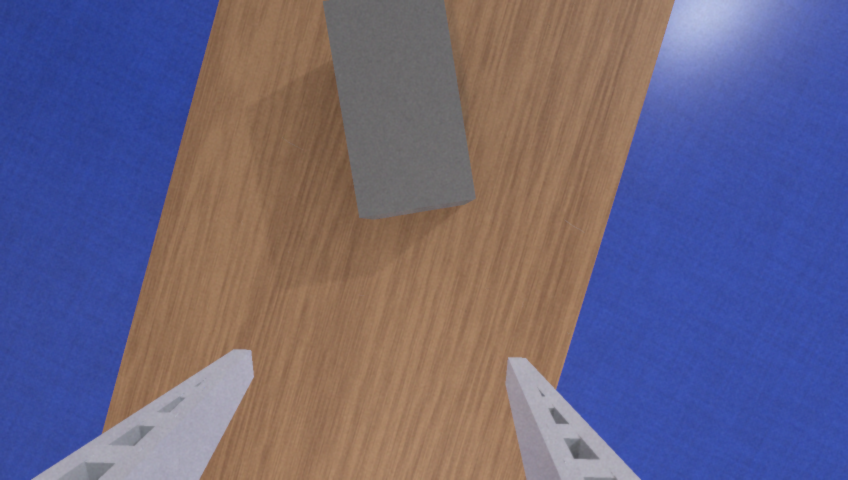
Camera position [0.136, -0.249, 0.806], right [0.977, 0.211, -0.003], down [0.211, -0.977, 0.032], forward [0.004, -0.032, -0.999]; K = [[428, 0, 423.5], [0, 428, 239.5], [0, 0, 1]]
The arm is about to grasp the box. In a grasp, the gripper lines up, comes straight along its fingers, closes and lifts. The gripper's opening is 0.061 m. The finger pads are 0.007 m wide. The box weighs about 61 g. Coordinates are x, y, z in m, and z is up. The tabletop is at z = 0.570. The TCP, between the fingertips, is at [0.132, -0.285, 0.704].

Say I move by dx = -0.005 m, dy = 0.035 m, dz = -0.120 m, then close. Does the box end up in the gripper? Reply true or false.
false

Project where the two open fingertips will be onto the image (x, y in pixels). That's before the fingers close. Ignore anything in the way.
[349, 221] and [467, 225]
